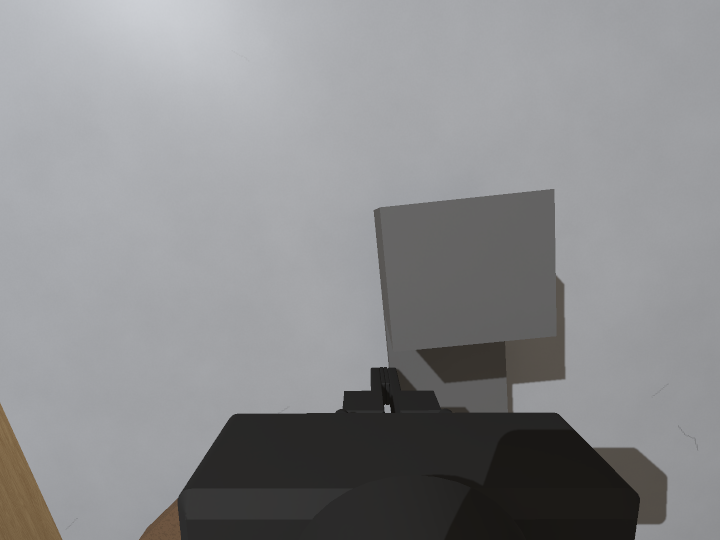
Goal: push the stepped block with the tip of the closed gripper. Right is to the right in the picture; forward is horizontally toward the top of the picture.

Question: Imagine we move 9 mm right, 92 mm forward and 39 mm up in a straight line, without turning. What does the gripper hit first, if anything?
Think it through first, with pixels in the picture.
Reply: Path of the gripper's tip: (383, 376) to (420, 170)
Height above the table: 16 mm to 54 mm
After 22 mm, a finger hits the stepped block at (405, 349).
Answer: The stepped block
